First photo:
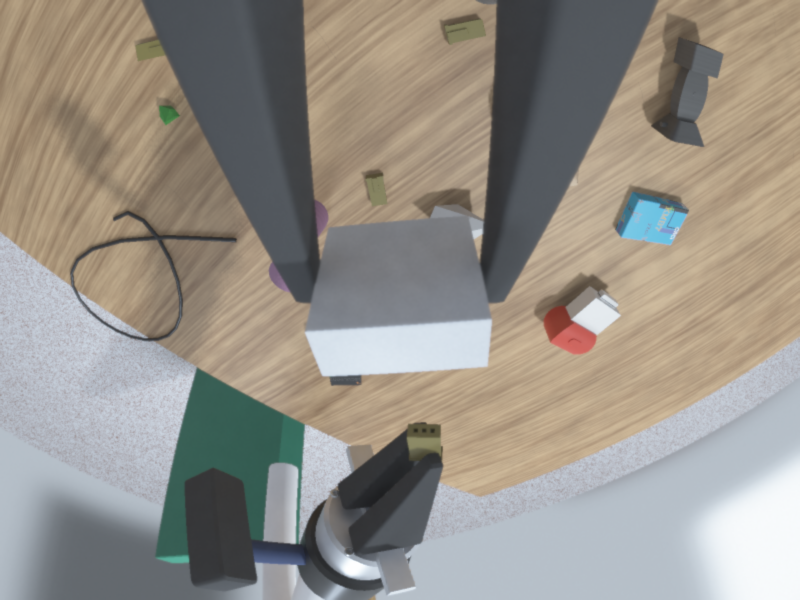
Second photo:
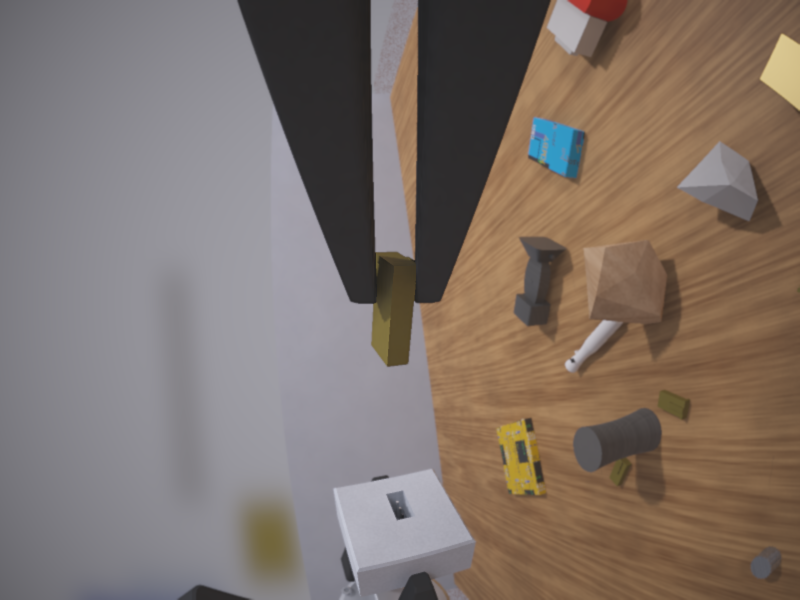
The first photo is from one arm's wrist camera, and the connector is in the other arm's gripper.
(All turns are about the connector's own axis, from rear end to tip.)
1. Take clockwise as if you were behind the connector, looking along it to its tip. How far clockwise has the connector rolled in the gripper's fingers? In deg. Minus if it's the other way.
-21
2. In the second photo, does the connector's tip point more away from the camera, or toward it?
Away
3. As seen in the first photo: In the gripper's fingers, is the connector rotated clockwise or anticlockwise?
Clockwise
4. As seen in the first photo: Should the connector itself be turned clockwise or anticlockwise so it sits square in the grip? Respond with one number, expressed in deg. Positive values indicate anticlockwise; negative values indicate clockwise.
21
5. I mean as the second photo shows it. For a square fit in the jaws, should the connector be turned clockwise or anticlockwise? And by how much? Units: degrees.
21° clockwise
